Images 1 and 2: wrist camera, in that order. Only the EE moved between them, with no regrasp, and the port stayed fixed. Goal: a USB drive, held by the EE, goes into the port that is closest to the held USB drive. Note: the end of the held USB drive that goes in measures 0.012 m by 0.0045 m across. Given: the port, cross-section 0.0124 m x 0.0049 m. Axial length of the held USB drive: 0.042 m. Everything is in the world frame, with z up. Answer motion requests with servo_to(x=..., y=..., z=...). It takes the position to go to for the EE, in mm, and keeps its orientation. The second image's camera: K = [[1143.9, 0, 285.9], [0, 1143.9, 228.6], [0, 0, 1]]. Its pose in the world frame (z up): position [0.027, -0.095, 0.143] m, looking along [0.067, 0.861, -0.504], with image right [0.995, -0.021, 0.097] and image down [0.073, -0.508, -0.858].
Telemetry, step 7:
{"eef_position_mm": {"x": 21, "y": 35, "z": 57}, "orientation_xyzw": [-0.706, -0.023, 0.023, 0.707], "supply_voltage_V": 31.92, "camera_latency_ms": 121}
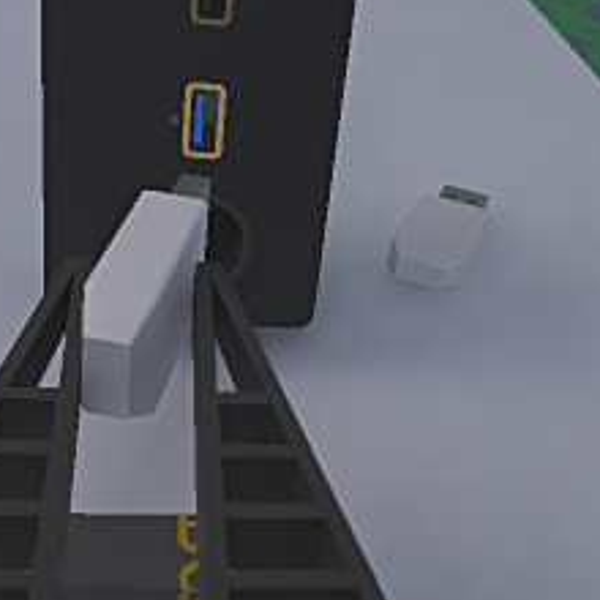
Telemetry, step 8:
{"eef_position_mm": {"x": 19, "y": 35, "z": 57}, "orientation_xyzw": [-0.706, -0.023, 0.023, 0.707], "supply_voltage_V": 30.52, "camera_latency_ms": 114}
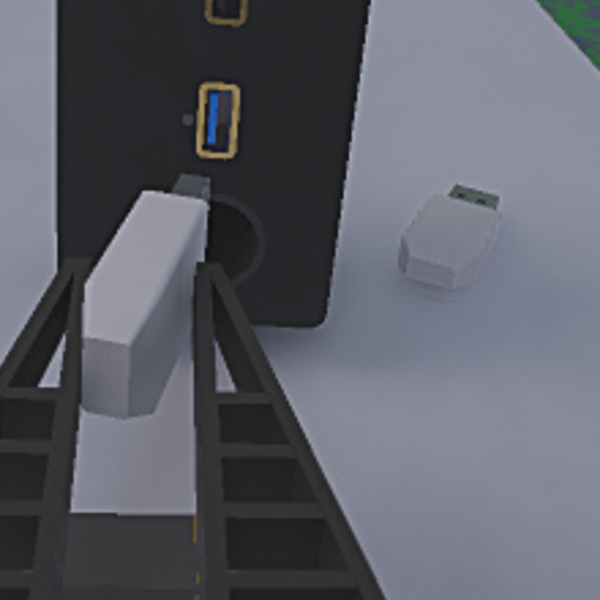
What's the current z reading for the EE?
57
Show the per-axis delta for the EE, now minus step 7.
{"x": -2, "y": 0, "z": 0}
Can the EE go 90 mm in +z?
servo_to(x=19, y=35, z=147)
